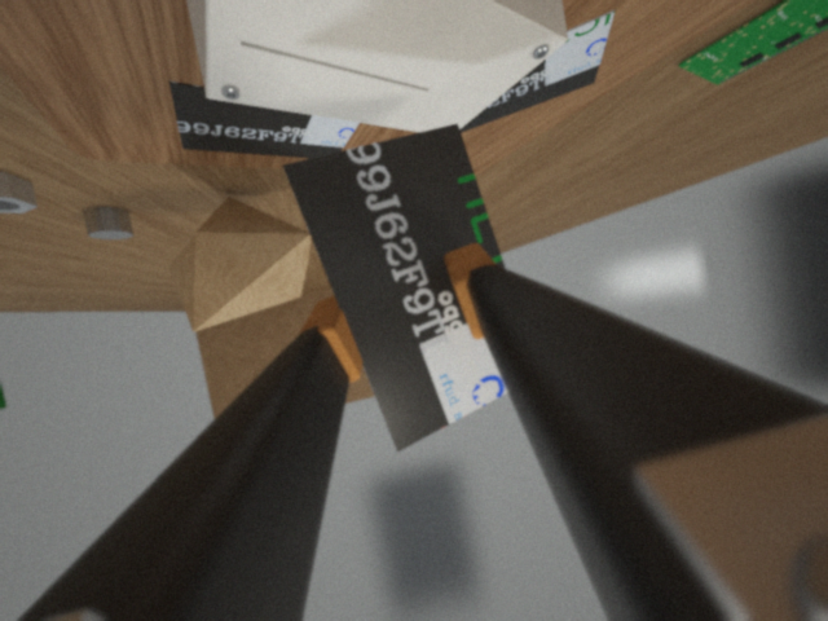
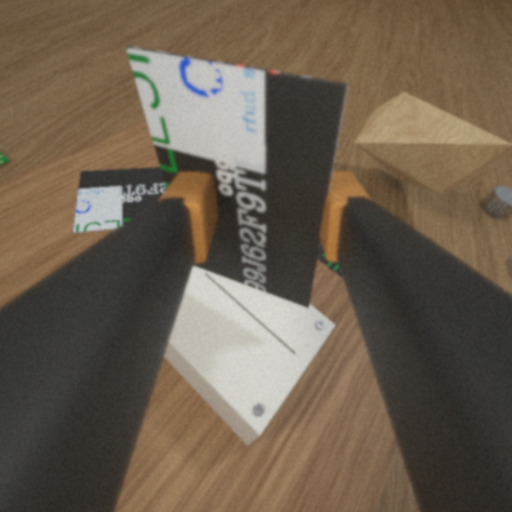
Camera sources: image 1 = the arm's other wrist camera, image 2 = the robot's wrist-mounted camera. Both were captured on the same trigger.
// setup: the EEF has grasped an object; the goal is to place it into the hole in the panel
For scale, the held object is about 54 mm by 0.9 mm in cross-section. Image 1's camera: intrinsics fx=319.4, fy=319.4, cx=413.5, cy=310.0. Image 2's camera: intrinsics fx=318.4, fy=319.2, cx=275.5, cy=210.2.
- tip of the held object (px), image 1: (376, 142)
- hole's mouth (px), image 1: (350, 70)
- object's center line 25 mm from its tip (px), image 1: (407, 226)
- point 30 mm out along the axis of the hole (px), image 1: (370, 178)
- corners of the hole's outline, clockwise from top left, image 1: (245, 42), (427, 88), (424, 90), (245, 46)
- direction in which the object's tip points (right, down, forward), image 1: [-0.35, -0.93, -0.12]
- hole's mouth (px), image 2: (247, 311)
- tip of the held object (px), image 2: (245, 284)
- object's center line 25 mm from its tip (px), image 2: (241, 244)
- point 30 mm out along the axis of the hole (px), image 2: (256, 278)
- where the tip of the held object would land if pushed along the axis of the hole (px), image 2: (240, 304)
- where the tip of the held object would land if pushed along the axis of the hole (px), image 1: (364, 74)
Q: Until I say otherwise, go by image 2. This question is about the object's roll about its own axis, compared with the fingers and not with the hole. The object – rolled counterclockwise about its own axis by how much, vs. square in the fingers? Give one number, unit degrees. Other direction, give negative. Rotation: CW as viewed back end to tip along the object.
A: -23
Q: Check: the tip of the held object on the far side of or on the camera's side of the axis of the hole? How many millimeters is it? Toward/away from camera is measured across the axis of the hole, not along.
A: far side, 2.1 mm
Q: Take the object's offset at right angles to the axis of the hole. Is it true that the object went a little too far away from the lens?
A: Yes
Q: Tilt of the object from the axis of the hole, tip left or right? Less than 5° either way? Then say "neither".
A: right
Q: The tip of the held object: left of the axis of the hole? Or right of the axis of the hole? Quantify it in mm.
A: left, 3.7 mm
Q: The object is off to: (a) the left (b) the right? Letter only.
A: a
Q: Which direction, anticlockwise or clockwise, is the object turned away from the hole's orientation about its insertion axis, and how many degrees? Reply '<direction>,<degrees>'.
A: anticlockwise,16
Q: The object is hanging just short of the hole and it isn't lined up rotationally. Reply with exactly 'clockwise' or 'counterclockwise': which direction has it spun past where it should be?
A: counterclockwise
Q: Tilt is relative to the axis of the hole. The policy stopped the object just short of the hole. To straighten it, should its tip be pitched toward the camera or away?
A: Its tip should be pitched away from the camera.
